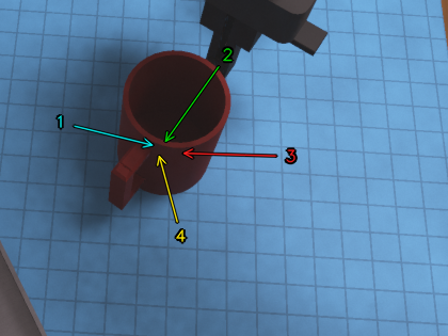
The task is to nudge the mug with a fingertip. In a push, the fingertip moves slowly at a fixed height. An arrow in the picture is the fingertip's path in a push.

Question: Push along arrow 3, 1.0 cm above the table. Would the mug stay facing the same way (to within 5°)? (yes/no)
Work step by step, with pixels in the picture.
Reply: The push goes from [276, 155] to [184, 153].
In the picture, it goes mostly left.
The center of mass is at [163, 136]. Projected to the push's height, it's at [159, 152].
The push's line passes through the center of mass.
Pushing left, through the center of mass, slides it with almost no turn.
Answer: yes
